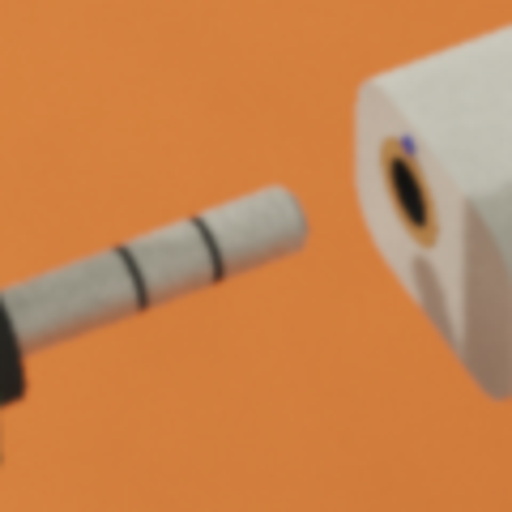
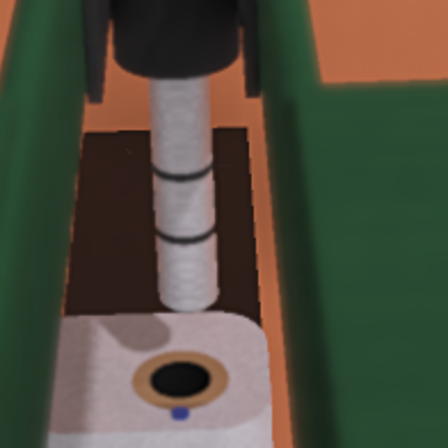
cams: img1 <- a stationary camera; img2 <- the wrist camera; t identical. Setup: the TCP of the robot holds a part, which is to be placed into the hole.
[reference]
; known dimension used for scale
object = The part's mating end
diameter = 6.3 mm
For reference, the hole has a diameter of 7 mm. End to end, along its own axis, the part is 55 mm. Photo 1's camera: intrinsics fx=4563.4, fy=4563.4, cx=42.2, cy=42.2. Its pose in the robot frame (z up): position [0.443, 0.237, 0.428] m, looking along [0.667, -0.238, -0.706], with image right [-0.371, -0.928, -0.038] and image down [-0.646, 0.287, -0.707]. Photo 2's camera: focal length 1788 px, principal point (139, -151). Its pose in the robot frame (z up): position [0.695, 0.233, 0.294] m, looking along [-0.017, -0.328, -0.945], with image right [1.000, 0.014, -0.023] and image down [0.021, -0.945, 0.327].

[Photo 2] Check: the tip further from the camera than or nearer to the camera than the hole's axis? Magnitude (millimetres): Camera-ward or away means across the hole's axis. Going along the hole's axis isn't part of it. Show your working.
Photo 2: tip at (189, 301), hole at (180, 379)
Photo 1: tip at (297, 214), hole at (409, 192)
Let g be the gap along the axis, d the offset away from photo 2's camera, and s the offset to the right in photo 2
s ≈ 1.4 mm
In photo 2 it looks 8.1 mm out along the axis: 0.81 g + 0.58 d = 8.1
In photo 1 it looks -1.7 mm across the axis (down is positive): 0.65 d - 0.76 s = -1.7
Solving: g = 10.7 mm, d = -1.0 mm
Answer: Nearer, 1.0 mm
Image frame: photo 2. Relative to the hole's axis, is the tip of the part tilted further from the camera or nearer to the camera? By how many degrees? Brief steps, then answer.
If it were straight, the part would be seen about 57° from end-on
It's seen about 57° from end-on
Its back end leans 57 - 57 = 0°
Answer: 0°
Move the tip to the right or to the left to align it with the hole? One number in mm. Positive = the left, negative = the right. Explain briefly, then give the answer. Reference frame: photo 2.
Tip at (189, 301), hole at (180, 379)
Gap along the axis ≈ 10.7 mm
Pushed straight in, it lands at (193, 384)
Its miss has a component of 12.4 px to the right
Scale that way ≈ 9.0 px/mm
Offset = 12.4 / 9.0 = 1.4 mm
Answer: +1.4
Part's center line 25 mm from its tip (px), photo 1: (45, 311)
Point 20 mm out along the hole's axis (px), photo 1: (211, 268)
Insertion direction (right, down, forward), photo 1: [0.90, -0.33, 0.28]
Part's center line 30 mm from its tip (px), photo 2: (176, 51)
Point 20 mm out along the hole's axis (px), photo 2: (172, 222)
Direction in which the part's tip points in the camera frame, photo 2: [0.05, 0.94, 0.33]
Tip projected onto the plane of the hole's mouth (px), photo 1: (401, 174)
